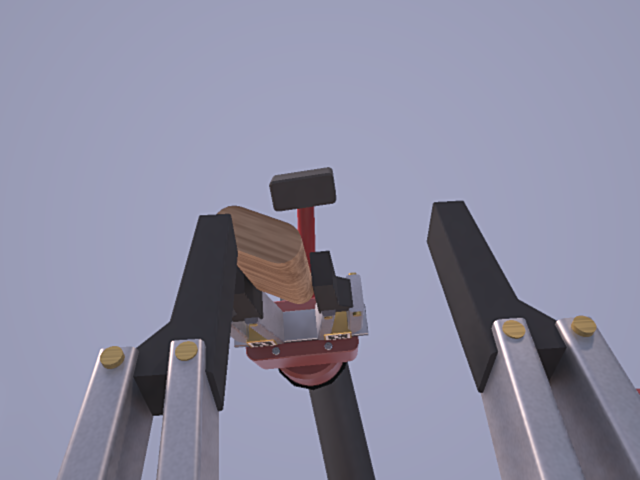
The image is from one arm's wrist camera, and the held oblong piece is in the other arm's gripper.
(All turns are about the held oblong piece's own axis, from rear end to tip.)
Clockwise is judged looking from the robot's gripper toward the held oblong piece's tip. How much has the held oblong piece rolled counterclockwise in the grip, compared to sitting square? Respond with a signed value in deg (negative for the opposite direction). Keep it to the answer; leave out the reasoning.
+26
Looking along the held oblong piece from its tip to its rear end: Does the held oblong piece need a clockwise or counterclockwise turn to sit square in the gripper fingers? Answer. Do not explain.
counterclockwise
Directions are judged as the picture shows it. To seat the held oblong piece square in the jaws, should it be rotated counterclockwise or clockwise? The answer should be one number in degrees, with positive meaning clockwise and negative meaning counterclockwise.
-26
